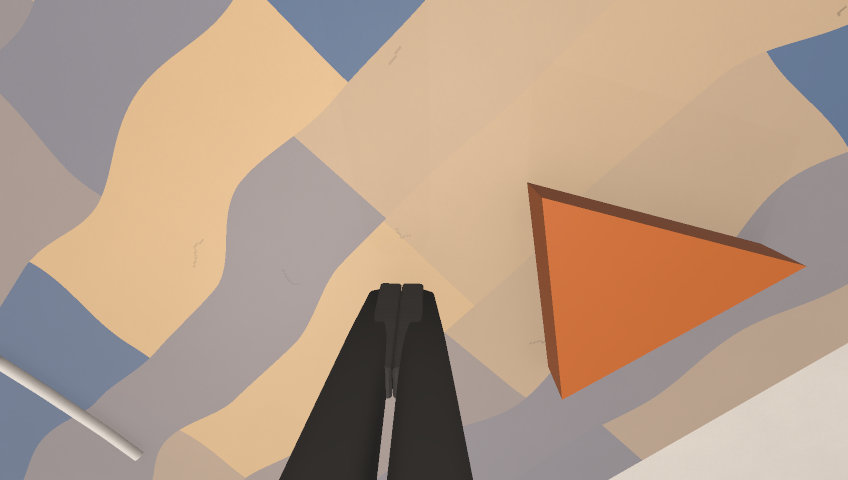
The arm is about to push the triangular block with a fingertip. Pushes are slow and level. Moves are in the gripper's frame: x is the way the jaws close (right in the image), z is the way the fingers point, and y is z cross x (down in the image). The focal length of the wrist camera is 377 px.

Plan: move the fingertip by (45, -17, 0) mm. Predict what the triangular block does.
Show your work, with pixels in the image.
The push goes from (402, 295) to (589, 236).
In the image, it goes mostly right.
The center of mass is at (621, 283).
The push's line passes above the center of mass.
Pushing right, above the center of mass, turns it clockwise.
Answer: It slides, and turns clockwise by about 30° (seen from above).

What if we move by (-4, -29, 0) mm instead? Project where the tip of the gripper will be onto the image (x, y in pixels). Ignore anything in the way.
(383, 187)
